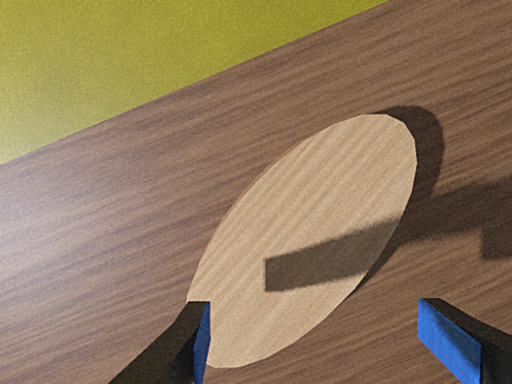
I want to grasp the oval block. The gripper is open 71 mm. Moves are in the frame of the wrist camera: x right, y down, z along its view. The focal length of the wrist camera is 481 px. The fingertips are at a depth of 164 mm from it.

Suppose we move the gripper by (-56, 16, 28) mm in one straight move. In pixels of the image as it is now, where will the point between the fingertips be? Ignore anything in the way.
(166, 341)

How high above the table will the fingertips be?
48 mm

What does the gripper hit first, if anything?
Nothing

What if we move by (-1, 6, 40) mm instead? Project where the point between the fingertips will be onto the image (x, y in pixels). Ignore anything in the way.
(300, 308)

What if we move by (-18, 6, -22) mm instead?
(262, 358)

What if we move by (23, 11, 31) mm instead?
(360, 326)
